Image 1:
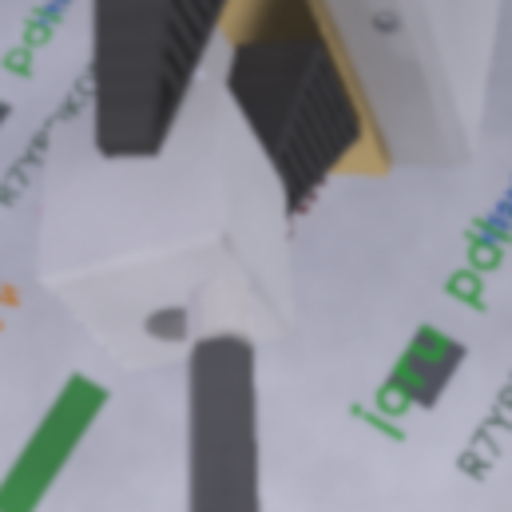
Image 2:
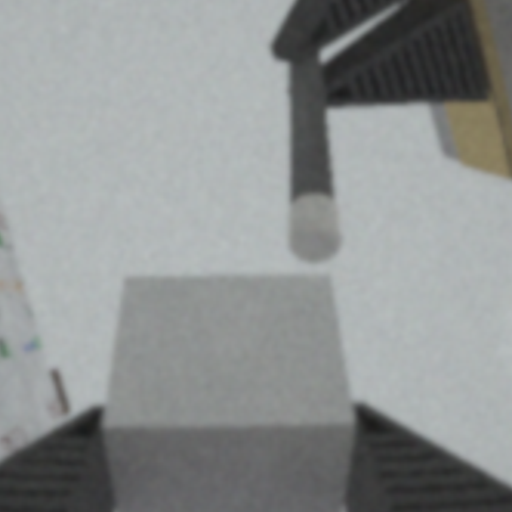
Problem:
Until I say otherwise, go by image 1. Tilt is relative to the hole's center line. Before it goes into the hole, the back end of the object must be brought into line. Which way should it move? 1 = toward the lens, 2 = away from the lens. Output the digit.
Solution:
2
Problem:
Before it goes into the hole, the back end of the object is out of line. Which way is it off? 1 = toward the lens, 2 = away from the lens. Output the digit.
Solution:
1
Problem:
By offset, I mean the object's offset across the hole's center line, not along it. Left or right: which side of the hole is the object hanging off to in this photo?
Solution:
right
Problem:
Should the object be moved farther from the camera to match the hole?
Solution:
Yes
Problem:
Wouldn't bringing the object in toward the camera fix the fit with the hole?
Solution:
No
